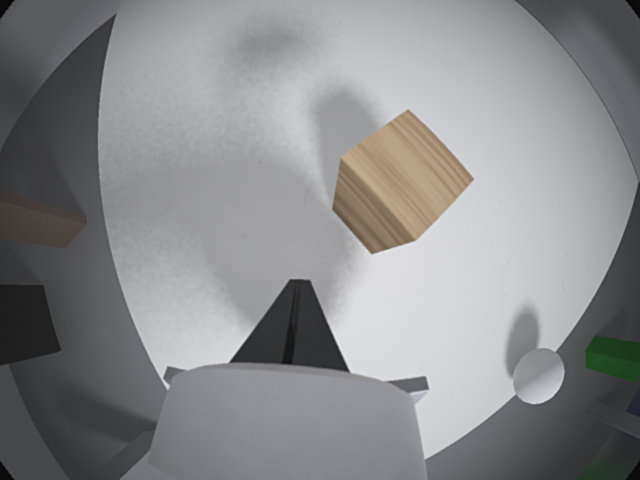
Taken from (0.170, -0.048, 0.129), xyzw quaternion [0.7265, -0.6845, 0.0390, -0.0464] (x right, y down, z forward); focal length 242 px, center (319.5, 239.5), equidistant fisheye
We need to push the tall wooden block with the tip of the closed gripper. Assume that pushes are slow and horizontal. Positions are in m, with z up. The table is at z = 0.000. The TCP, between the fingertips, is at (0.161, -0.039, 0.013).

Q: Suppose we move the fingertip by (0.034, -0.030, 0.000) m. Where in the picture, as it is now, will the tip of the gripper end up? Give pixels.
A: (366, 220)

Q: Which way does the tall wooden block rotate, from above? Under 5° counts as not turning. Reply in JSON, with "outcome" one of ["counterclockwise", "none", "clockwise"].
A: {"outcome": "none"}

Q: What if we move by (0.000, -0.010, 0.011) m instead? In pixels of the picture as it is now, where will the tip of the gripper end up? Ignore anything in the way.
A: (322, 290)

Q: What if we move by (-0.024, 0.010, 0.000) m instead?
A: (278, 334)

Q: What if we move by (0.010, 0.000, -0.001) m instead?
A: (302, 267)
